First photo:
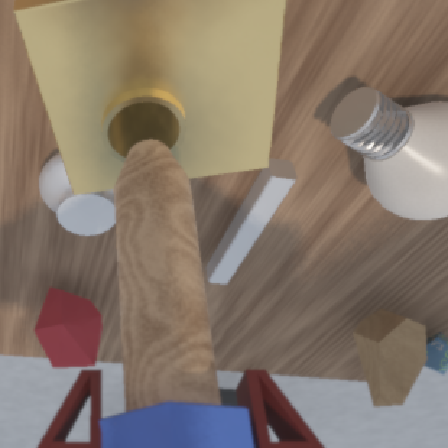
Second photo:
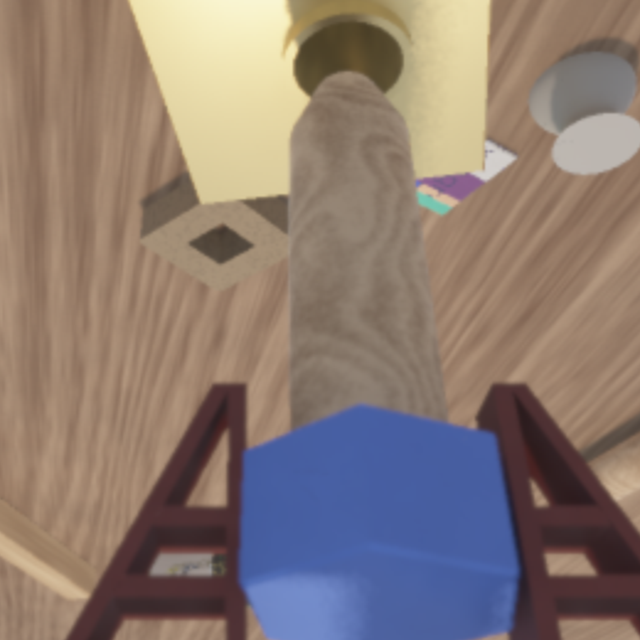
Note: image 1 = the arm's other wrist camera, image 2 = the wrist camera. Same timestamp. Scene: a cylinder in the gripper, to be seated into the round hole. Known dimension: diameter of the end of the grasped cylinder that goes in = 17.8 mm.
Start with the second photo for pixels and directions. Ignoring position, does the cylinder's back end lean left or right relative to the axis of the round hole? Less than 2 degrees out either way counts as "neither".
neither
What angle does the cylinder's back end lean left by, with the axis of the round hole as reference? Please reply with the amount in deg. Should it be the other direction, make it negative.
0
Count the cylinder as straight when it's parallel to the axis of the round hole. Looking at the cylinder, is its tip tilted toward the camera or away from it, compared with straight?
away
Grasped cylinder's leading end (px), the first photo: (148, 154)
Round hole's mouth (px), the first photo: (143, 133)
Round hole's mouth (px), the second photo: (347, 66)
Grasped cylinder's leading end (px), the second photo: (345, 97)
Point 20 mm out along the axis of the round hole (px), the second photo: (355, 157)
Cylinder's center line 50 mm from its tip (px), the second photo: (364, 358)
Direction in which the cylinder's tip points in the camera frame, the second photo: [0.03, -0.75, 0.66]
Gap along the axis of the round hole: 7.5 mm
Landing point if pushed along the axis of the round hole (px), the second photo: (343, 65)
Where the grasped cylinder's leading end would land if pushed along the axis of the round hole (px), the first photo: (146, 133)
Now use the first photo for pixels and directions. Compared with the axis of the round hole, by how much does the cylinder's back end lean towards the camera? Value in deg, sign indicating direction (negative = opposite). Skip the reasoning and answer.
-5
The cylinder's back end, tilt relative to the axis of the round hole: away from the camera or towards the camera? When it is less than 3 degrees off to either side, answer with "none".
Away
